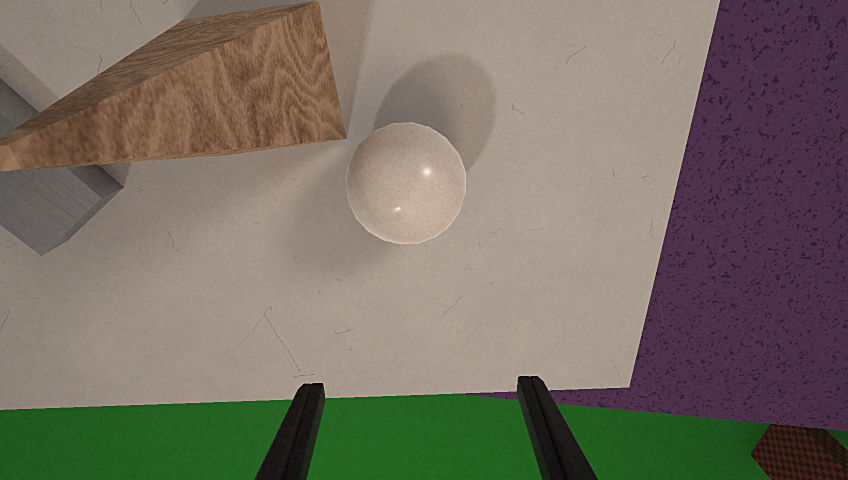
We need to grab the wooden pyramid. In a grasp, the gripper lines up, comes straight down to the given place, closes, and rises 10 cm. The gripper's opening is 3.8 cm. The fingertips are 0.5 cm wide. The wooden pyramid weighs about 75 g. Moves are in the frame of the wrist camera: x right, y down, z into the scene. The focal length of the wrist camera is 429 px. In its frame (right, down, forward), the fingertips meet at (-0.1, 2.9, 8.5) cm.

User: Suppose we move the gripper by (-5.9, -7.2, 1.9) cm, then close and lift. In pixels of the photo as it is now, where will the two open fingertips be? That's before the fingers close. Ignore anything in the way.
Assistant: (98, 65) and (256, 62)

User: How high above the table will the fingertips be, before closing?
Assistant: 7.4 cm

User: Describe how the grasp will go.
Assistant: It's held firmly, and lifts cleanly.

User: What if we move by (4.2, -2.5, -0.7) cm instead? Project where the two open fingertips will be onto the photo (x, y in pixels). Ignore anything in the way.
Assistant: (547, 263) and (755, 257)

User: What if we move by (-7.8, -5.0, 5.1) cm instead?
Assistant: (117, 175) and (237, 172)
